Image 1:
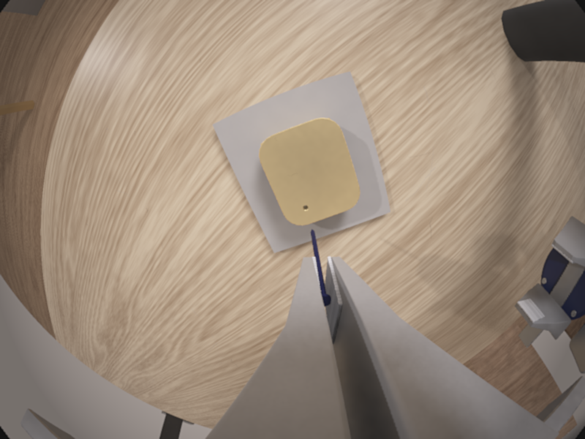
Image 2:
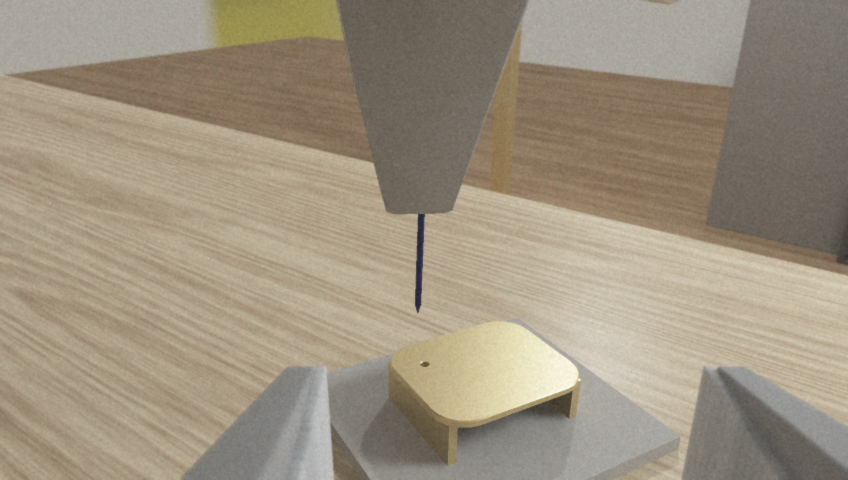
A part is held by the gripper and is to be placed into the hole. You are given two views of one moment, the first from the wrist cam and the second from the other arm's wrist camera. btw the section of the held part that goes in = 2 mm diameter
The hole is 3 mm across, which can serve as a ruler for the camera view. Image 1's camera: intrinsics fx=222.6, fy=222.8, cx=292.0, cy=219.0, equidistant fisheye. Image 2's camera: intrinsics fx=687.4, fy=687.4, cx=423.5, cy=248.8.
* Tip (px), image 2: [417, 313]
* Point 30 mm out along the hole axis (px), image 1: [310, 234]

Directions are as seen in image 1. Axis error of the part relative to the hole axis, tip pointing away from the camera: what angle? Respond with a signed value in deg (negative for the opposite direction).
+1
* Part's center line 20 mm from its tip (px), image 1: [316, 251]
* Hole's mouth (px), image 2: [424, 364]

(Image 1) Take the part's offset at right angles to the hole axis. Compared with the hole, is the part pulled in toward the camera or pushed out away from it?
Pushed out
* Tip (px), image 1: [312, 229]
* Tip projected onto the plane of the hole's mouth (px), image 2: [416, 367]
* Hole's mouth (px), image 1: [305, 207]
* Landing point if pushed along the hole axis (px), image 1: [308, 212]

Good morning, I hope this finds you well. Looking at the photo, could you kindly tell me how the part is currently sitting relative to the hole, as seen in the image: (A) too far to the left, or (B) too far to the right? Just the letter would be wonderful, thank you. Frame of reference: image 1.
B
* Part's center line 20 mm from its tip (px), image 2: [419, 254]
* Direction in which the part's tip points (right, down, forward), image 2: [-0.04, 0.92, 0.39]
